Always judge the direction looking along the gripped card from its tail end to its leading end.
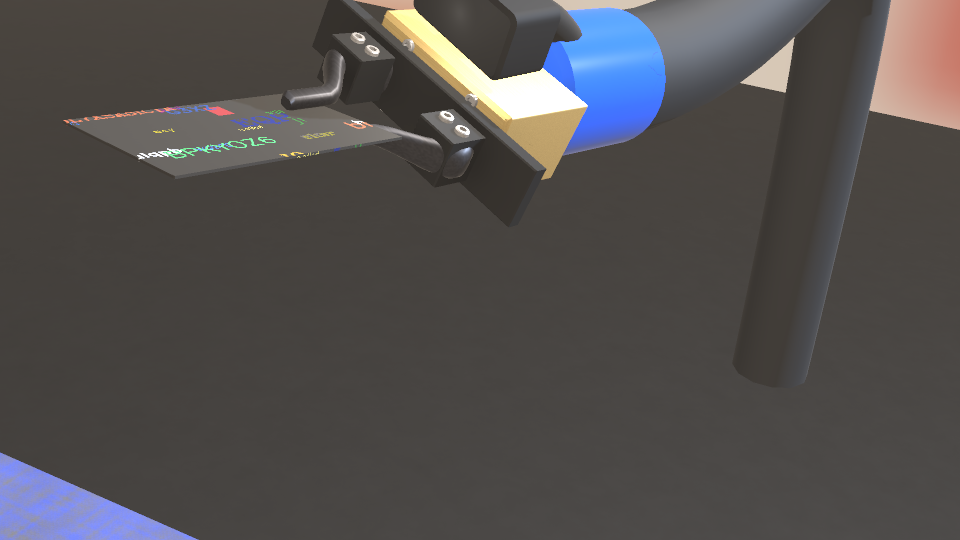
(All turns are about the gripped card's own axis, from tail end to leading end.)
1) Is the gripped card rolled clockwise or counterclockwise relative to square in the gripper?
Clockwise

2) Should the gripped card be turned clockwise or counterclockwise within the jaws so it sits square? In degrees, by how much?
Counterclockwise, 20°
